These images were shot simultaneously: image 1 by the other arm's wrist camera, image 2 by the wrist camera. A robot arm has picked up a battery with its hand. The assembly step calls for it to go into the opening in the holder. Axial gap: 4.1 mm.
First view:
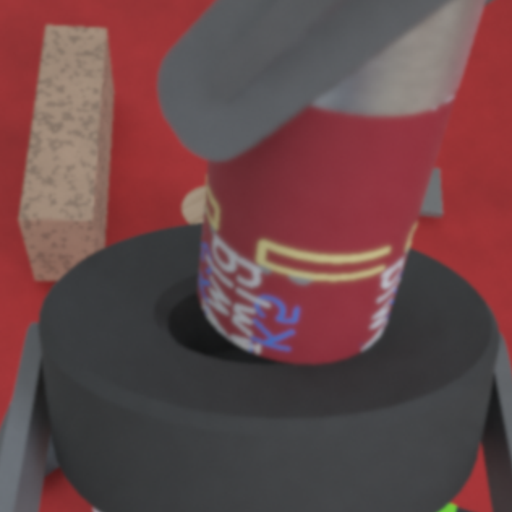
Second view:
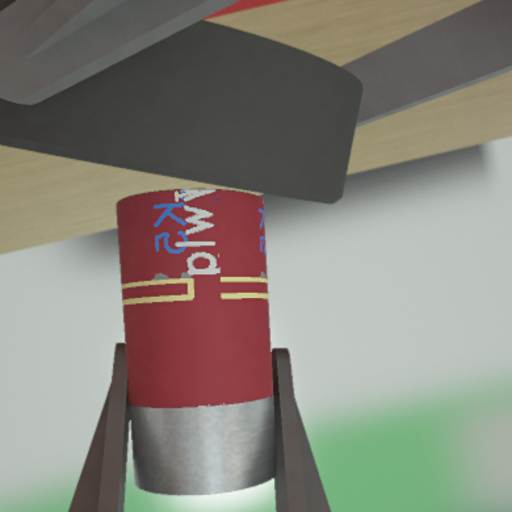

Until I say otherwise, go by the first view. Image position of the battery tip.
[294, 295]
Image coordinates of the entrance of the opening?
[263, 310]
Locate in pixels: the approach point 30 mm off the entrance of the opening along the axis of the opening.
[270, 92]
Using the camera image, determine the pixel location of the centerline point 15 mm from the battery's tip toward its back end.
[312, 205]
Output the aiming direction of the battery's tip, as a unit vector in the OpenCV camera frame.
[-0.19, 0.69, 0.70]
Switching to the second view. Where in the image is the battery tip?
[190, 202]
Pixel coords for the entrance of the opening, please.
[190, 177]
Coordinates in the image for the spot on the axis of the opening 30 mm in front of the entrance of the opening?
[169, 334]
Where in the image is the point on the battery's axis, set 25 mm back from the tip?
[199, 342]
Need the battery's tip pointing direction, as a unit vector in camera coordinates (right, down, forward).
[-0.05, -1.00, -0.07]
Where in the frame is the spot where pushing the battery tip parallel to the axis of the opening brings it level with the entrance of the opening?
[193, 178]
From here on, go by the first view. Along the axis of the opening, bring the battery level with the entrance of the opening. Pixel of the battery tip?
[293, 322]
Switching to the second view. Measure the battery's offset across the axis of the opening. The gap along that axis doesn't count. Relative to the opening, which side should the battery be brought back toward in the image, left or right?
Left
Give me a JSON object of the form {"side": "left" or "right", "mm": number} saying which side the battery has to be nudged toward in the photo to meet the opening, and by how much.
{"side": "left", "mm": 0.6}
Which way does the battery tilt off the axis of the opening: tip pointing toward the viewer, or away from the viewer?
Away
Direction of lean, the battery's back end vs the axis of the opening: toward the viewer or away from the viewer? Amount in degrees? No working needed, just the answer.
13.2° toward
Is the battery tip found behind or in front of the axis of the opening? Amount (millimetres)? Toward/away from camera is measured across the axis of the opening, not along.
5.3 mm in front
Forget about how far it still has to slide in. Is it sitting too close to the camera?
Yes
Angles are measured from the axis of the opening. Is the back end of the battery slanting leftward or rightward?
It slants rightward.
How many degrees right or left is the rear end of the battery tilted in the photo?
11.0° right.
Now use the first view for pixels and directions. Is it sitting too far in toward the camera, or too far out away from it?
Too far in toward the camera
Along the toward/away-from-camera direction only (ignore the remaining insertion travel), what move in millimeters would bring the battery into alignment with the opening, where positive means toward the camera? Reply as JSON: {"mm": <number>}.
{"mm": -3.3}
